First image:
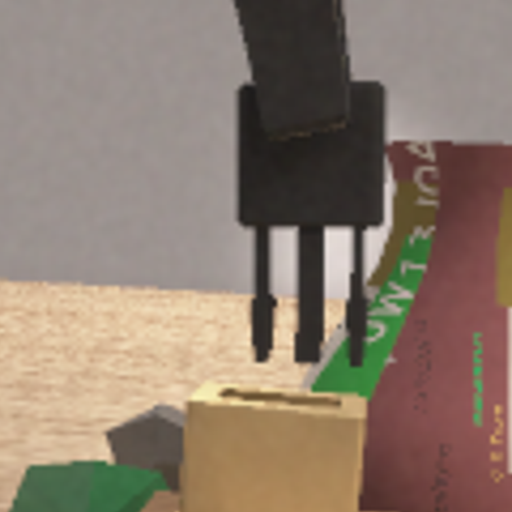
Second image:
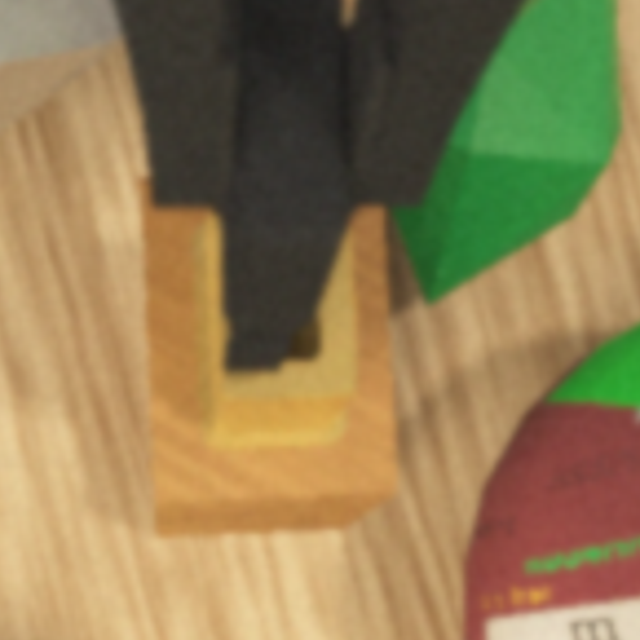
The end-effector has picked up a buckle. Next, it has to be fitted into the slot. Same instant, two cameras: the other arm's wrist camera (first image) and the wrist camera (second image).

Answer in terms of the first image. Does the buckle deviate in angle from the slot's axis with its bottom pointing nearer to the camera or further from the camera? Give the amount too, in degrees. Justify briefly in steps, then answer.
If it were straight, the buckle would be seen about 80° from end-on
It's seen about 81° from end-on
Its back end leans 81 - 80 = 1° further from the camera, so its bottom points nearer to the camera
So: nearer, 1°
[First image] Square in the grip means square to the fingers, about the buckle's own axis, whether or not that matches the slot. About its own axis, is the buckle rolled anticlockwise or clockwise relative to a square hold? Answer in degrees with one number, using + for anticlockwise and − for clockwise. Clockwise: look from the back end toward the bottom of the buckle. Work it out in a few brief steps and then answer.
Across its bottom, its midline runs from (257, 360) to (362, 363)
Square in the fingers, that would run from (257, 360) to (362, 363)
So it's rolled about 0°
So: 0
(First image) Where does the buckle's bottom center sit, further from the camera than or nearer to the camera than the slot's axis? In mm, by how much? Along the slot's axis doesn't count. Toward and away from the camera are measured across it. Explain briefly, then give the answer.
The first image: bottom at (309, 361), slot at (279, 398)
The second image: bottom at (251, 302), slot at (285, 280)
Let g be the gap along the axis, d the offset away from the first image's camera, and s the offset to the right in the first image
s ≈ 4.5 mm
In the first image it looks 6.4 mm out along the axis: 0.98 g + 0.21 d = 6.4
In the second image it looks -3.2 mm across the axis (right is positive): 0.91 d + 0.42 s = -3.2
Solving: g = 7.7 mm, d = -5.6 mm
So: nearer, 5.6 mm
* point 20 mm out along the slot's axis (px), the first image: (288, 282)
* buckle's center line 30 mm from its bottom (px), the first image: (311, 176)
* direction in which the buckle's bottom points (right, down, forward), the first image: [0.00, 0.99, 0.14]
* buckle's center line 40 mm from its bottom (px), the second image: (286, 130)
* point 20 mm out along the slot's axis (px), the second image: (305, 221)
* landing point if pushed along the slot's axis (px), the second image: (246, 320)
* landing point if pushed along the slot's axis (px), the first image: (305, 407)
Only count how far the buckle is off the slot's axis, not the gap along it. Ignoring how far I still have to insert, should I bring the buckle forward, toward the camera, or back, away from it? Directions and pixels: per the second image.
I should bring it back.
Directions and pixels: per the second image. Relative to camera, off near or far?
Near
